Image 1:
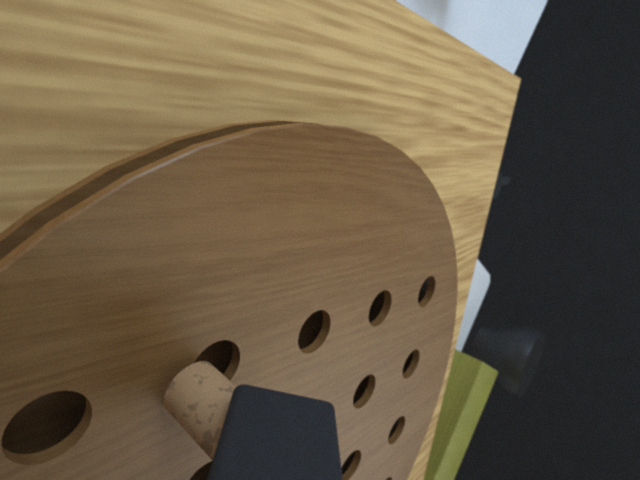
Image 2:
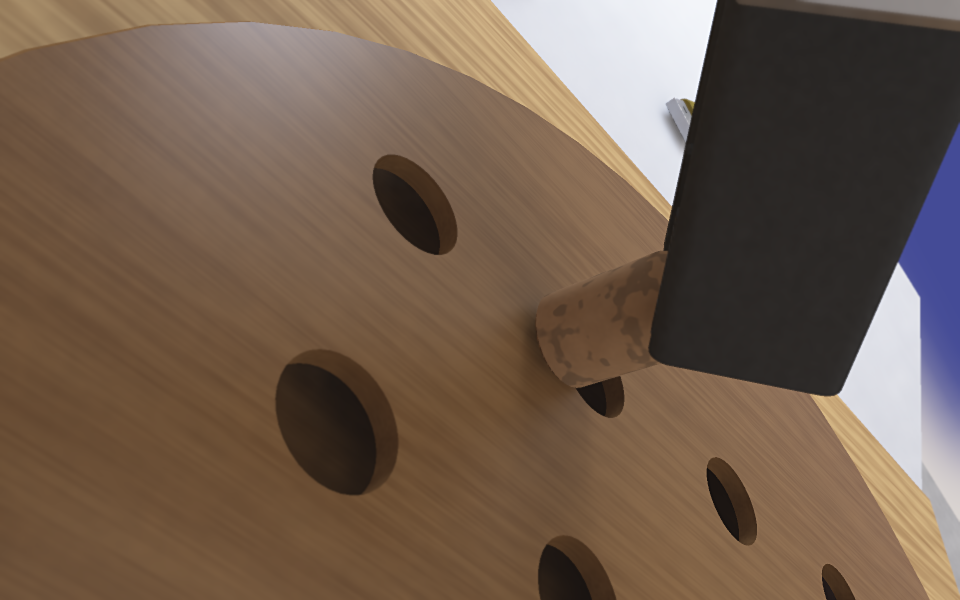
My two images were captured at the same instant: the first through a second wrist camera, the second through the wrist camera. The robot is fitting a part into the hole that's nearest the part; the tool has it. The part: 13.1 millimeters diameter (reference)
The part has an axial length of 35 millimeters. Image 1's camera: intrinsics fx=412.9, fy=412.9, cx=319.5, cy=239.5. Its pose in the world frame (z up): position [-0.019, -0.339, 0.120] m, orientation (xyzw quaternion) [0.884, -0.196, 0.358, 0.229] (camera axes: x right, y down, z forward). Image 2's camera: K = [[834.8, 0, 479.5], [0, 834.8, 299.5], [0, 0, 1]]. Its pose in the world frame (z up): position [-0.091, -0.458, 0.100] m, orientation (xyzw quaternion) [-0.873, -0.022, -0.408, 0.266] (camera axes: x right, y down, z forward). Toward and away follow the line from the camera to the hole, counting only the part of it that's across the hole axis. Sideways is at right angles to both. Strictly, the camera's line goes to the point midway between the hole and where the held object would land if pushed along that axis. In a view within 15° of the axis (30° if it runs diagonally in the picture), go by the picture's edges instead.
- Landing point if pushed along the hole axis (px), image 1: x=186, y=383
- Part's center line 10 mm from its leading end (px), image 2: x=627, y=318
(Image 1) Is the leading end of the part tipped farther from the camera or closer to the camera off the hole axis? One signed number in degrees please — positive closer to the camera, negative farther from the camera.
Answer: 8.8
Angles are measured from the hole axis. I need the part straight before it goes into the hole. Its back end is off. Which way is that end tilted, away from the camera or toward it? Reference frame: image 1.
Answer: Away from the camera.
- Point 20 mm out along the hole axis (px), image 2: x=720, y=306
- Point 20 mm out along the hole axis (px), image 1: x=269, y=411
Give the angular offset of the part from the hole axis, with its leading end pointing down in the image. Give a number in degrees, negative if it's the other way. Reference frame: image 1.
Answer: -1.5
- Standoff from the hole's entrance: 1.0 mm
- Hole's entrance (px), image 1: x=216, y=367
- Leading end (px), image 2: x=563, y=340
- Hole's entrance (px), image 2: x=593, y=370
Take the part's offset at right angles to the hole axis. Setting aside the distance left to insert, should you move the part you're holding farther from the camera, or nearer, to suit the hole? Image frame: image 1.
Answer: Farther
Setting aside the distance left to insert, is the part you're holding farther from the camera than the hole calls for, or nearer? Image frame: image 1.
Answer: Nearer
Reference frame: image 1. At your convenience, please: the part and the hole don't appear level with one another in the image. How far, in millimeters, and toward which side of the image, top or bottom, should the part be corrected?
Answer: Toward the top, 6.8 mm
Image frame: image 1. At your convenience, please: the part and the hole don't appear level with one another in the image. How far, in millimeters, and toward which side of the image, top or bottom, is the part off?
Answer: Toward the bottom, 6.8 mm
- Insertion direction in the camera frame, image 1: [-0.72, -0.27, 0.64]
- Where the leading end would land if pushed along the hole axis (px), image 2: x=557, y=344
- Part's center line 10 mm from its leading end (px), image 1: x=215, y=412
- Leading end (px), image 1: x=188, y=385
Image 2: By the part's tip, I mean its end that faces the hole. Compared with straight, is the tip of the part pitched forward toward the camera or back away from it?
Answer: The tip is pitched back away from the camera.
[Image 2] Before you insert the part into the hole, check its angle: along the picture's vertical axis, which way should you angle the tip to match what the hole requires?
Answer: Down
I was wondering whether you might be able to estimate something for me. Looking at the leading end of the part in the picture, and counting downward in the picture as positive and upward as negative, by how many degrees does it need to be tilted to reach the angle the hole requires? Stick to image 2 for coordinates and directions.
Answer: +8.2°
